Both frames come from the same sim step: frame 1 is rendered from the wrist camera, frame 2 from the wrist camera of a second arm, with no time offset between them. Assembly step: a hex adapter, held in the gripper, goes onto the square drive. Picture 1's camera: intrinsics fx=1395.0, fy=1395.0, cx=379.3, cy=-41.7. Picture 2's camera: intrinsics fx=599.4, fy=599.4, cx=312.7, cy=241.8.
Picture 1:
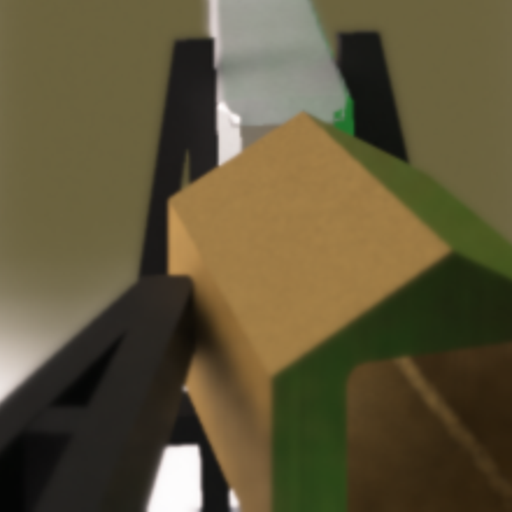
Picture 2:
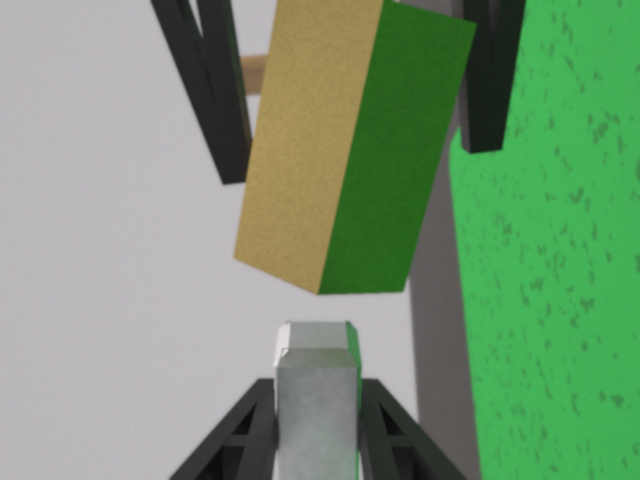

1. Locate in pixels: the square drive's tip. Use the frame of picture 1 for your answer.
(288, 169)

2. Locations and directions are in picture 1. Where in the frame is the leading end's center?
(301, 259)

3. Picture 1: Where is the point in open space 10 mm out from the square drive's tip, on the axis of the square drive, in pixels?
(295, 204)

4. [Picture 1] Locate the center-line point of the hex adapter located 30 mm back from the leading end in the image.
(427, 424)

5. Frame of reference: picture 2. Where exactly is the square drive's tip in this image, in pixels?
(318, 334)

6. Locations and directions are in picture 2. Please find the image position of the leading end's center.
(319, 259)

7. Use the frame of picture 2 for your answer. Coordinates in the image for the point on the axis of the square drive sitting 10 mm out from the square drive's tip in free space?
(318, 273)

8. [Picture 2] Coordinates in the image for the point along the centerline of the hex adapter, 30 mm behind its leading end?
(368, 36)

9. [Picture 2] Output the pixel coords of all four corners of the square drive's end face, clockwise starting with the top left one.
(285, 319), (350, 319), (354, 351), (281, 351)

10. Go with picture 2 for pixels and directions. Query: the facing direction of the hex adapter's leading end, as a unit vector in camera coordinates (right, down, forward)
[-0.20, 0.93, 0.31]

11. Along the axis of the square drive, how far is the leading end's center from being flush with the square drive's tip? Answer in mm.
13.4 mm

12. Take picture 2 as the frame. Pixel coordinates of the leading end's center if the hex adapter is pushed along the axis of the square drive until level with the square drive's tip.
(319, 345)

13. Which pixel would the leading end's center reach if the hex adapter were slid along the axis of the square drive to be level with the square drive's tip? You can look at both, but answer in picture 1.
(291, 206)

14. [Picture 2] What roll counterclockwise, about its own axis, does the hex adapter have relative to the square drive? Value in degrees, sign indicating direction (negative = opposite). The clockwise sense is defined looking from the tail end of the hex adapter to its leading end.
-2

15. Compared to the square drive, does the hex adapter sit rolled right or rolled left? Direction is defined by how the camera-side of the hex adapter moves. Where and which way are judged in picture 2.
Left

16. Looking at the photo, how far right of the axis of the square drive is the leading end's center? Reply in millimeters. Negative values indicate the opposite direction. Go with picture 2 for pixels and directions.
0.2

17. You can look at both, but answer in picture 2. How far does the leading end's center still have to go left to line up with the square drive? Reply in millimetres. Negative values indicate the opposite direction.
0.2

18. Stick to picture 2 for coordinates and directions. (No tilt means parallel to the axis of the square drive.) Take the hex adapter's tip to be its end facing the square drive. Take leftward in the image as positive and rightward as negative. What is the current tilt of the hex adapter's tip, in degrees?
12°

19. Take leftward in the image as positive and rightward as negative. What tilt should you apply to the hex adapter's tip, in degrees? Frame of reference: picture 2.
-12°

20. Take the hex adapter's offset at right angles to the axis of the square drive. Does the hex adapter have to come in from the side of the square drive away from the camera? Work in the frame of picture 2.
No

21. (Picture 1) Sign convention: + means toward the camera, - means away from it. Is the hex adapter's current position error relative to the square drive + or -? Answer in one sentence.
The error is -.

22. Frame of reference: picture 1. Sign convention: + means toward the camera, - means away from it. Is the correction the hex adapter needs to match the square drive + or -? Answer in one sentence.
The correction is +.
